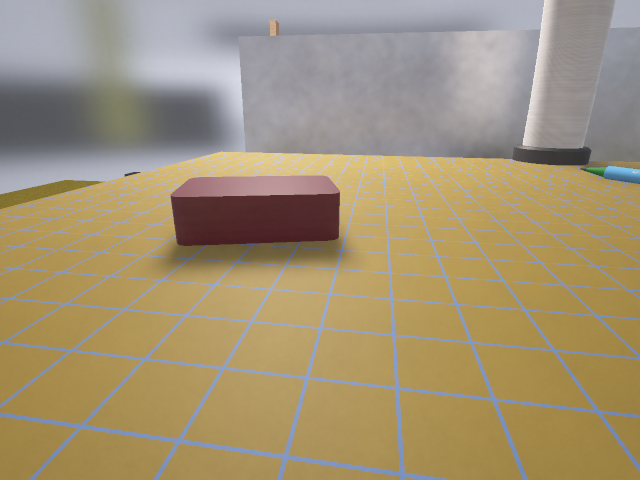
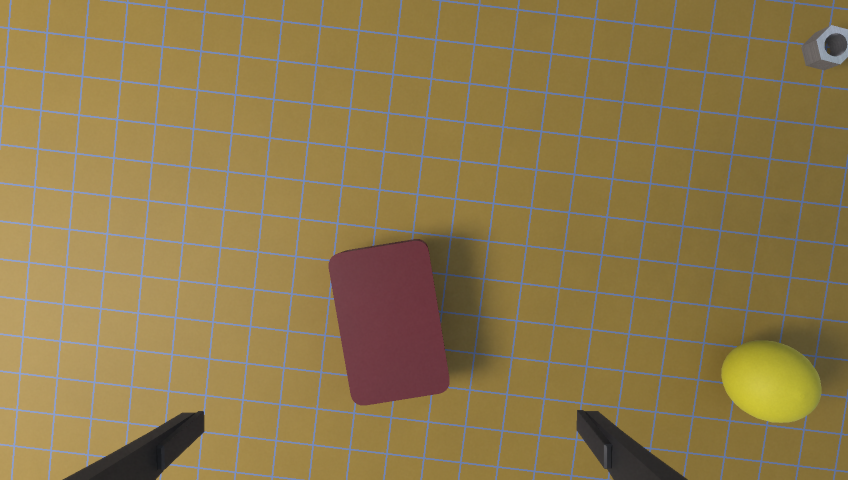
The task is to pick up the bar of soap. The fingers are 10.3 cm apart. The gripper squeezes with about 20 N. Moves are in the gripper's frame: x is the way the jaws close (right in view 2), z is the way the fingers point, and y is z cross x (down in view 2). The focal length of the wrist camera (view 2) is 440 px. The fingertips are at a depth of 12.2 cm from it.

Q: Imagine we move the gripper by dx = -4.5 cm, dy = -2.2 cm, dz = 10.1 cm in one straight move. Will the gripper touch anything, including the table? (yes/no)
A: no

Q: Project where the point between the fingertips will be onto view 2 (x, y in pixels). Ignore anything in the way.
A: (316, 288)

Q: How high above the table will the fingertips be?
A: 3.8 cm
